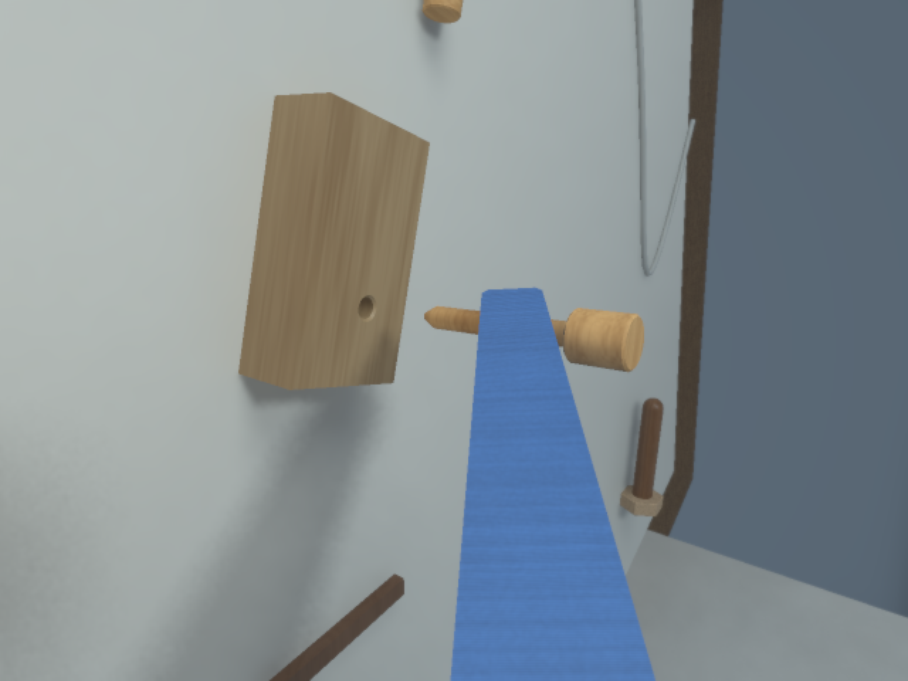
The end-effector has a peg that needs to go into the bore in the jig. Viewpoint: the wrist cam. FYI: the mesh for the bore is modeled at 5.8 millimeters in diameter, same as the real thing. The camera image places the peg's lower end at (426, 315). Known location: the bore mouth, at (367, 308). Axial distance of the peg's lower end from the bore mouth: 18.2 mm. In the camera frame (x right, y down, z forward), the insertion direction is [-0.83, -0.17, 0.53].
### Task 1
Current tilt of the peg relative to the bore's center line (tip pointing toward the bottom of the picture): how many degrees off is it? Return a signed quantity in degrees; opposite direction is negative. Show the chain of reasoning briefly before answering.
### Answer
Tip at (426, 315)
50 mm back along its center line: (620, 341)
If it were straight, that would be at (622, 353)
The difference has a component of 10.9 px toward the top of the picture
At about 4.92 px/mm, that's 10.9 / 4.92 = 2.2 mm
Its back end leans asin(2.2 / 50) = 3° that way, so its tip points toward the bottom of the picture
Answer: 3
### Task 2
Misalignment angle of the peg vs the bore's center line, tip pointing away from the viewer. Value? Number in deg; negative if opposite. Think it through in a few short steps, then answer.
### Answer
Tip at (426, 315)
50 mm back along its center line: (620, 341)
If it were straight, that would be at (622, 353)
The difference has a component of 3.5 px toward the viewer
At about 1.5 px/mm, that's 3.5 / 1.5 = 2.3 mm
Its back end leans asin(2.3 / 50) = 3° that way, so its tip points away from the viewer
Answer: 3
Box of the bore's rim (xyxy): [360, 297, 374, 319]
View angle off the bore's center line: 49°
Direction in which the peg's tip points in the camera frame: [-0.81, -0.13, 0.57]
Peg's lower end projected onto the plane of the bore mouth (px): (370, 305)
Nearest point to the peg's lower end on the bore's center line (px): (423, 319)
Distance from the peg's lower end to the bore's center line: 1.4 mm
